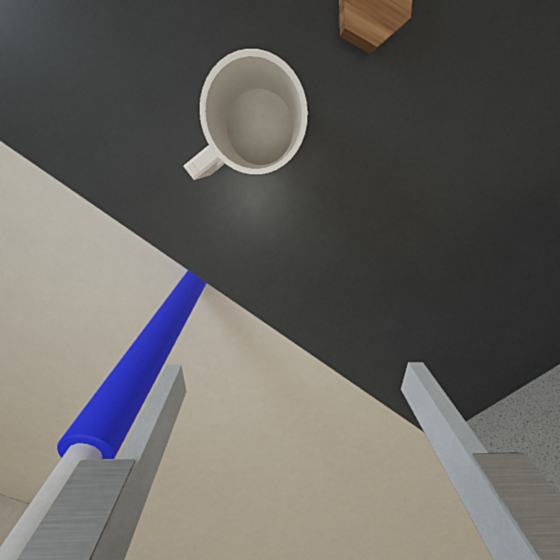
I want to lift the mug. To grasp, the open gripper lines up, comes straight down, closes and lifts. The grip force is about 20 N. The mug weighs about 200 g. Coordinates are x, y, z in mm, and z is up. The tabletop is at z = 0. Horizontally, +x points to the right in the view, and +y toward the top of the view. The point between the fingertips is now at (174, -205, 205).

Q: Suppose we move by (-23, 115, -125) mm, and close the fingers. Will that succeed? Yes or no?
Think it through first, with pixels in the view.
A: Open fingertips: (180, 124) and (326, 125)
Their height above the table: 79 mm
Way in: clear.
The fingers overlap it by 13 mm from their tips.
Width at the pads: 70 mm
Once gripped, the pads press on it head-on.
Weight: about 200 g
Center of mass: (252, 129), 7 mm horizontally from the middle of where it's gripped
The pads can hold that.
Answer: Yes

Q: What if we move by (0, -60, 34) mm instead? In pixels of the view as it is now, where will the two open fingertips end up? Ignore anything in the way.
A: (181, 534) and (411, 529)

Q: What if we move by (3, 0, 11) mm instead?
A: (183, 398) and (422, 395)

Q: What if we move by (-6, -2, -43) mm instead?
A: (196, 327) and (364, 326)

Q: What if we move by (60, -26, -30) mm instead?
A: (303, 372) and (470, 370)

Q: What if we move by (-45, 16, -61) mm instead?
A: (139, 290) and (299, 289)

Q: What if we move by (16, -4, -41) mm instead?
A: (232, 332) and (400, 331)

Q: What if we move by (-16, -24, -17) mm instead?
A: (171, 387) and (355, 385)

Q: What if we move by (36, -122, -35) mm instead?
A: (266, 459) and (398, 457)
